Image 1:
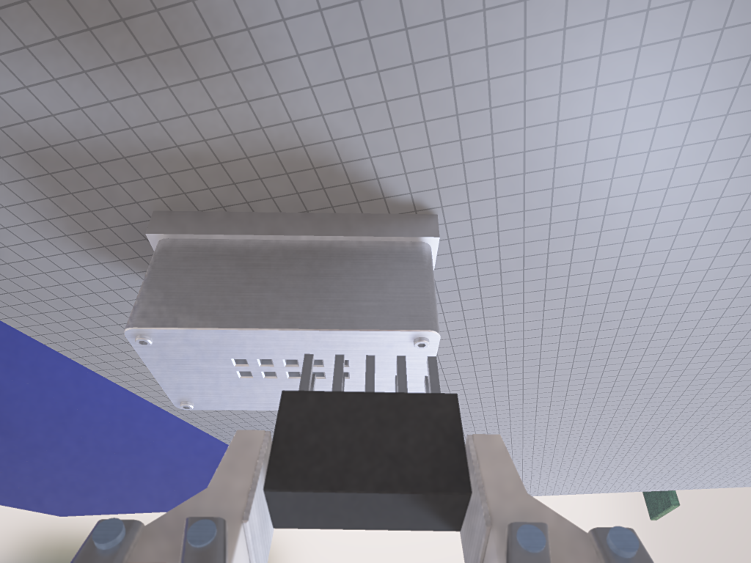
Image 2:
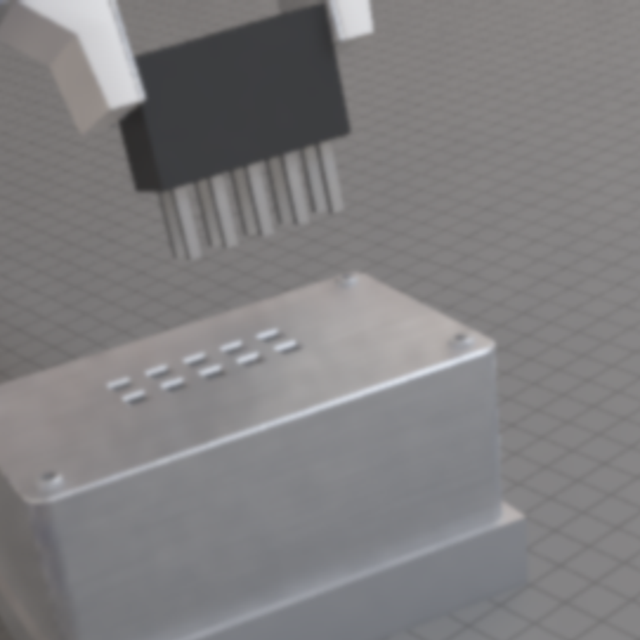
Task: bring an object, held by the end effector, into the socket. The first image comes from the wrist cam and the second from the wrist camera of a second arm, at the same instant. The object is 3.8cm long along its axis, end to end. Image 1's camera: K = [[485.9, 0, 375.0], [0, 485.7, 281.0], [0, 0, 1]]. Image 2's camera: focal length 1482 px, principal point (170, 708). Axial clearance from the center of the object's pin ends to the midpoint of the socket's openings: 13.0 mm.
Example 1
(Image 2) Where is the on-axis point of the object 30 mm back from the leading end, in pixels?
(223, 79)

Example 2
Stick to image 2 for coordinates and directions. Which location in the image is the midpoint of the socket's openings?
(206, 366)

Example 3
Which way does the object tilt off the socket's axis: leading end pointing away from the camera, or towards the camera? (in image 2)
Towards

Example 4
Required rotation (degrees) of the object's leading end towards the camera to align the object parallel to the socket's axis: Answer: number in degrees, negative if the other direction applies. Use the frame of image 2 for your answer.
-10

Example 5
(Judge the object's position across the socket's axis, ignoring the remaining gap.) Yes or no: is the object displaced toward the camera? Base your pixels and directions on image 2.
No

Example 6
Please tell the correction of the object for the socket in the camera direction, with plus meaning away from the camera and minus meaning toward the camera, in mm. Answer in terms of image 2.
-32.3 mm

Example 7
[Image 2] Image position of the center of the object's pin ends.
(258, 234)

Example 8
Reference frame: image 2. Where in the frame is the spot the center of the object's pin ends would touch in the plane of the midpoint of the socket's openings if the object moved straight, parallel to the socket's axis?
(266, 295)

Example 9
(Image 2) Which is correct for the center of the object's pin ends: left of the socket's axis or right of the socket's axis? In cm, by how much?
Right, 1.41 cm

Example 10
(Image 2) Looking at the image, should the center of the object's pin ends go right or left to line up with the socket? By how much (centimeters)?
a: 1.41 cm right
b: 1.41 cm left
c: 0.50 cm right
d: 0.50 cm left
b

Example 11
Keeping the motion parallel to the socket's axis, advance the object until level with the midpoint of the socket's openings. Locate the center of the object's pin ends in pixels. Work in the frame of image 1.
(370, 327)

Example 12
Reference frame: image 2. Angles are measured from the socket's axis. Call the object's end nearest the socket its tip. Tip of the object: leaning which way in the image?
Right

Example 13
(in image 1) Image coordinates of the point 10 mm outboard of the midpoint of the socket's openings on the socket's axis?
(289, 398)

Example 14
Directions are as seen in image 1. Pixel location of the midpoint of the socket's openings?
(292, 369)

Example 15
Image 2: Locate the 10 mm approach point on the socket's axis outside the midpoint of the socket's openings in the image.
(197, 316)

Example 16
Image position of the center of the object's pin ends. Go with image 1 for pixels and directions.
(370, 368)

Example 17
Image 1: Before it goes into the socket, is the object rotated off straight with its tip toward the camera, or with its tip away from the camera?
It's rotated with its tip away from the camera.
